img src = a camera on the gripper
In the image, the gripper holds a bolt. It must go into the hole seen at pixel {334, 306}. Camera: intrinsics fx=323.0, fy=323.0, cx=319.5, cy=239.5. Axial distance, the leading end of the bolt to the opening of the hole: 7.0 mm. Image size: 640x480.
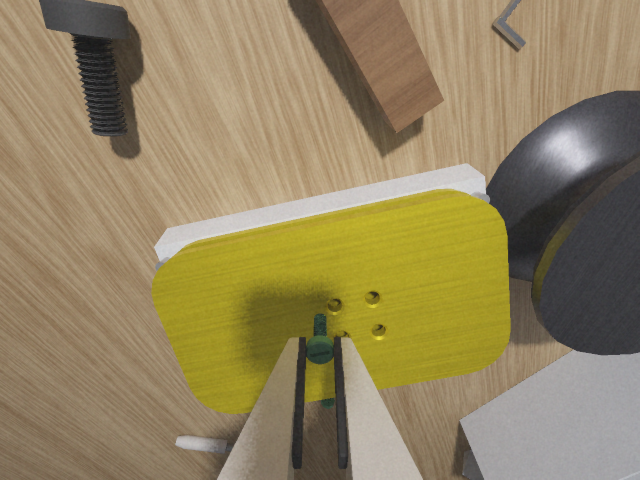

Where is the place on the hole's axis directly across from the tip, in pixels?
(335, 315)

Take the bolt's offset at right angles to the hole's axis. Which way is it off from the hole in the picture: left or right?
Left

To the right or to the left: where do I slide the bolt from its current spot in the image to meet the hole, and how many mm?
To the right, 6.1 mm

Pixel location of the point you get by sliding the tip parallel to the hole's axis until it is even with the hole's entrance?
(320, 309)

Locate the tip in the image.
(320, 318)

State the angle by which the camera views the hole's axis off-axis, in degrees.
30.2°

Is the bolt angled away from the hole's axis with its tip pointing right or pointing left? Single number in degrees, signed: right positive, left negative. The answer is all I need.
0.6

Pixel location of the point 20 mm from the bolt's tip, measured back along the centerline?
(319, 353)

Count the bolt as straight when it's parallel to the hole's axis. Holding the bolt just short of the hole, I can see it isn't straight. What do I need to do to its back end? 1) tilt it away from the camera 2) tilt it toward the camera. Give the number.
2

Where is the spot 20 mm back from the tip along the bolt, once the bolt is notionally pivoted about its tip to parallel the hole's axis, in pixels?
(320, 351)

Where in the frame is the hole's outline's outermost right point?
(342, 306)

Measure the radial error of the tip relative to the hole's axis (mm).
6.1 mm
